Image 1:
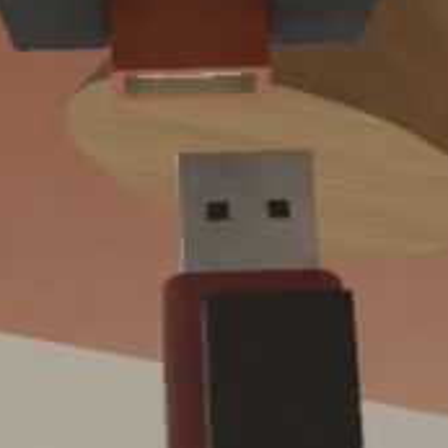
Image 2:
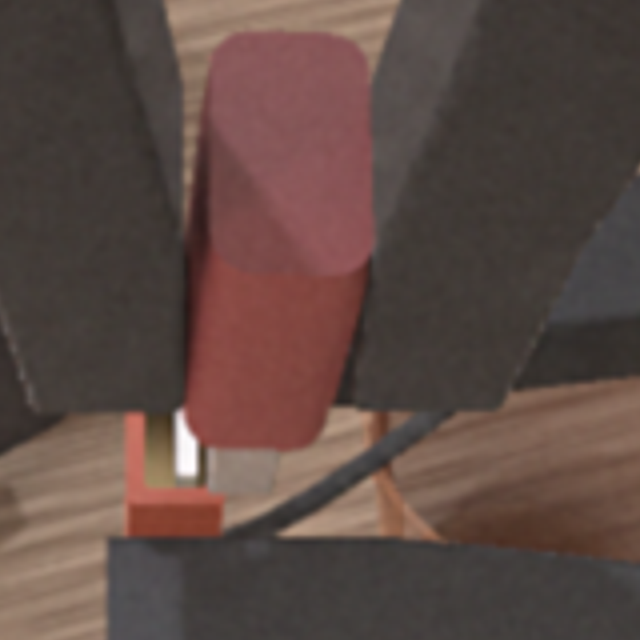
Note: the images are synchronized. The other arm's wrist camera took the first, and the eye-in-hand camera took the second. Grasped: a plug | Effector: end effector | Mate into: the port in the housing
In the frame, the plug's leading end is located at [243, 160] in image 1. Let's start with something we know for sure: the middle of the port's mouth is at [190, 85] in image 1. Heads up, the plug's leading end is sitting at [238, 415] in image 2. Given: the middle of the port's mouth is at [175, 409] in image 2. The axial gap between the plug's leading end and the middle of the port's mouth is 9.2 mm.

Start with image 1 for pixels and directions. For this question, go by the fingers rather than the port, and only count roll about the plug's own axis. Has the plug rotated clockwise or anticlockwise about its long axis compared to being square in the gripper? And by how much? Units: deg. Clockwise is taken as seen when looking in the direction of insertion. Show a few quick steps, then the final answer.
Across its tip, its midline runs from [177, 162] to [310, 158]
Square in the fingers, that would run from [177, 162] to [310, 158]
So it's rolled about 0°
Answer: 0°
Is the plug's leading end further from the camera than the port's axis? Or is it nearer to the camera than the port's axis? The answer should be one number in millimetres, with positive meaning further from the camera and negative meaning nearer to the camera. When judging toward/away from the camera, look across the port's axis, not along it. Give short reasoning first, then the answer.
Image 1: tip at [243, 160], port at [190, 85]
Image 2: tip at [238, 415], port at [175, 409]
Let g be the gap along the axis, d the offset away from image 1's camera, and s the offset to the right in image 1
s ≈ 4.7 mm
In image 1 it looks 6.9 mm out along the axis: 0.92 g + 0.4 d - 0.01 s = 6.9
In image 2 it looks 4.4 mm across the axis (right is positive): -0.99 d + 0.1 s = 4.4
Solving: g = 9.3 mm, d = -4.0 mm
Answer: -4.0
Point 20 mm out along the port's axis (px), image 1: [197, 289]
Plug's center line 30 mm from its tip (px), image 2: [279, 212]
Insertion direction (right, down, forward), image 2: [-0.02, 0.24, 0.97]
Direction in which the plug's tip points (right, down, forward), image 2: [-0.06, 0.23, 0.97]
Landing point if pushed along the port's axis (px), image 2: [233, 465]
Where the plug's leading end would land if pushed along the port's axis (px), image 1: [239, 65]
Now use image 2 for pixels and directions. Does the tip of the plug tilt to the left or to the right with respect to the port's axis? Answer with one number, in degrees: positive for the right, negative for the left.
-2
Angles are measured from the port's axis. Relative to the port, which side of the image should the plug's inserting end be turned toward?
Right
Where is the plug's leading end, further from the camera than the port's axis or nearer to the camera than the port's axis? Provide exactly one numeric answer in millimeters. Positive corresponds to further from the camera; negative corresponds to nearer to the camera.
-4.1
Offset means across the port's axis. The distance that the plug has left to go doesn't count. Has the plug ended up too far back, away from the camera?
No
